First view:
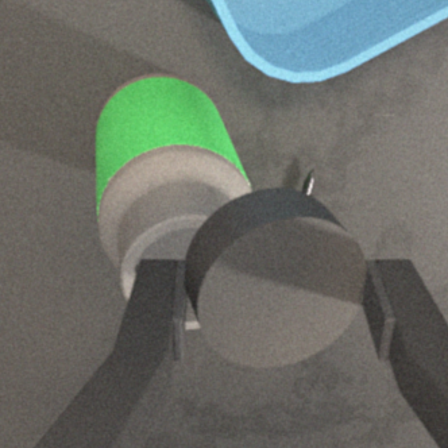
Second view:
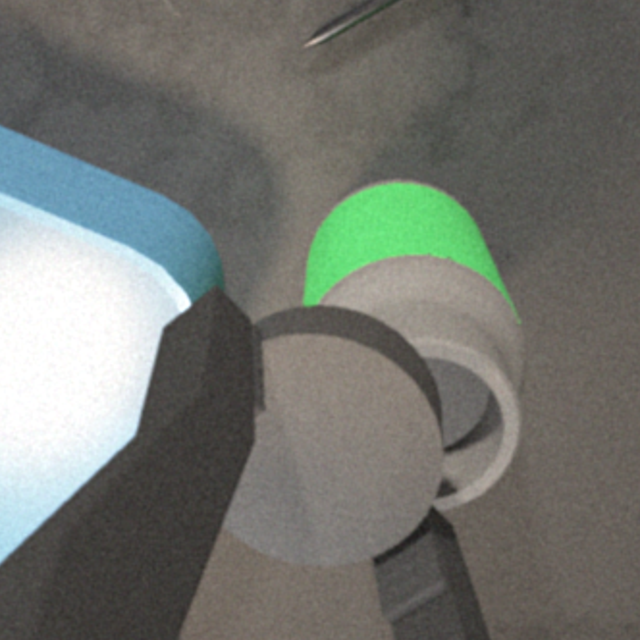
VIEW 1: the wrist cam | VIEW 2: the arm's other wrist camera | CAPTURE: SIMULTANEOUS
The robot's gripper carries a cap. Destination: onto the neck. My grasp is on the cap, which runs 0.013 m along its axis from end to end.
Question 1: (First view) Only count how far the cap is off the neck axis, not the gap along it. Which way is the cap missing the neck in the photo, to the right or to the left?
It's missing it to the right.
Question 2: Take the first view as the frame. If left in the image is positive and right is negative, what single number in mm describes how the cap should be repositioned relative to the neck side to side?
+16 mm
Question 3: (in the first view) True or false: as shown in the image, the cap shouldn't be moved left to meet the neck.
False
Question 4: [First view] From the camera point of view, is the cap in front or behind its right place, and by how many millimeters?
In front, 4 mm
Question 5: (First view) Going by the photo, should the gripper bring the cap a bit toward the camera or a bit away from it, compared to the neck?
A bit away from the camera, 4 mm.
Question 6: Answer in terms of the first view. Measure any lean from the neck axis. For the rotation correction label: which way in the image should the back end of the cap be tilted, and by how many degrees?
Left, 6°
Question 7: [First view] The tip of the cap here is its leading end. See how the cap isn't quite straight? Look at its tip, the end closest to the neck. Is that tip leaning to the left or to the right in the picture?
Left
